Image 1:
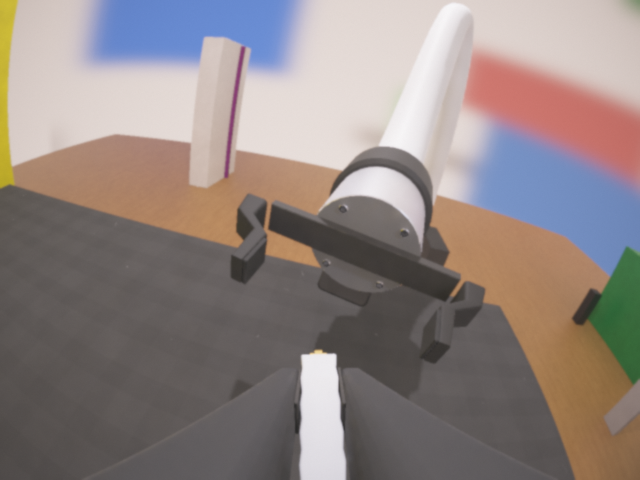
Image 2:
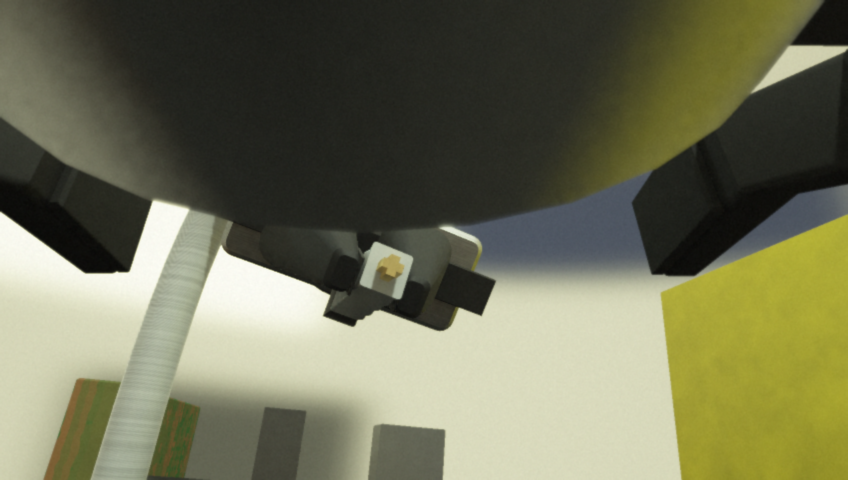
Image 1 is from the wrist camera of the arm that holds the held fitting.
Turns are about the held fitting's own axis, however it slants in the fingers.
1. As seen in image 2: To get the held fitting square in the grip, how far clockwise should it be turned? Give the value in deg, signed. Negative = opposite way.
0
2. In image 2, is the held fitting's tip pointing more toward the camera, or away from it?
Toward
